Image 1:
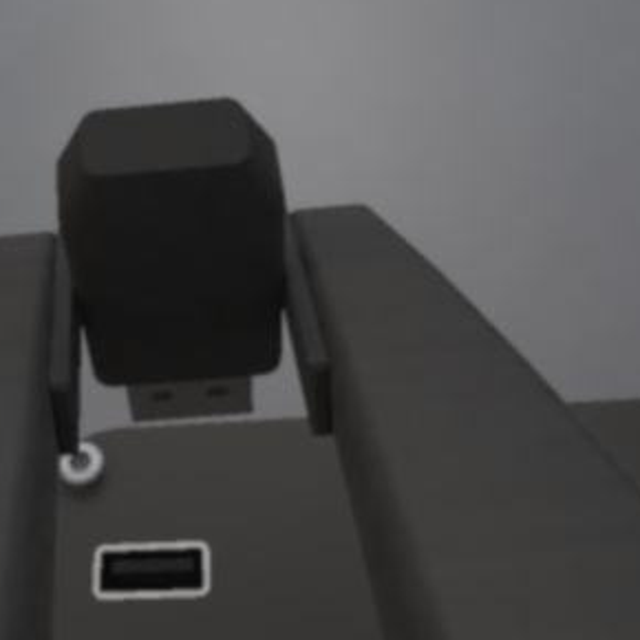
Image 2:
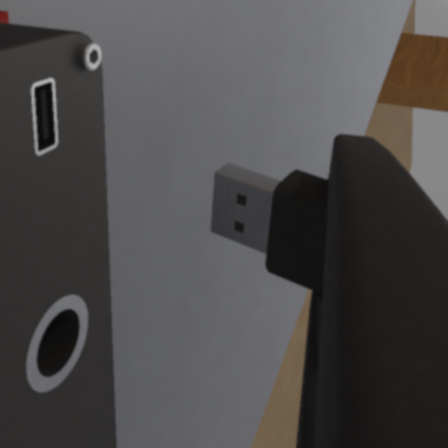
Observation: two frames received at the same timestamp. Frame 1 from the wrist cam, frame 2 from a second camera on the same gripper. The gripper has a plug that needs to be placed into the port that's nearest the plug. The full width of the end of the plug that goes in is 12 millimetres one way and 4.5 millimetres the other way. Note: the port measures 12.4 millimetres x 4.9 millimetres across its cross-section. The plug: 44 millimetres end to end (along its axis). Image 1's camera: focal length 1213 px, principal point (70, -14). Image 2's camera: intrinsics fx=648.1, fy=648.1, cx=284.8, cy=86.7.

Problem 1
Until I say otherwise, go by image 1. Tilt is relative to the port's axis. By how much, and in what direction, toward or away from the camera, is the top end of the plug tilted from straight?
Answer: 8° toward the camera
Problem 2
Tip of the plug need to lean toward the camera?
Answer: Yes
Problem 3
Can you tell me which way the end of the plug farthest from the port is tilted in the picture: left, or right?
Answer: Right
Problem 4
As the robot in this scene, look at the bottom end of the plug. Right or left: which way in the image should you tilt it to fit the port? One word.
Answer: right
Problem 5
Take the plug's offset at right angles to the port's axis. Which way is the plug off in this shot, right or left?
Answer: It's off to the right.
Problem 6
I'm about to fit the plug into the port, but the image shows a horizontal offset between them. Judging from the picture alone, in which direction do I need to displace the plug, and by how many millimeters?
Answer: Left, 10.0 mm.
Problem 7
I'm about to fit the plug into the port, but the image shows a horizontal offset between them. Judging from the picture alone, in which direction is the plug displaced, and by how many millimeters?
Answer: Right, 10.0 mm.
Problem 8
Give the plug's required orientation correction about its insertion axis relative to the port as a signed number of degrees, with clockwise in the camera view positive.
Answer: 4°
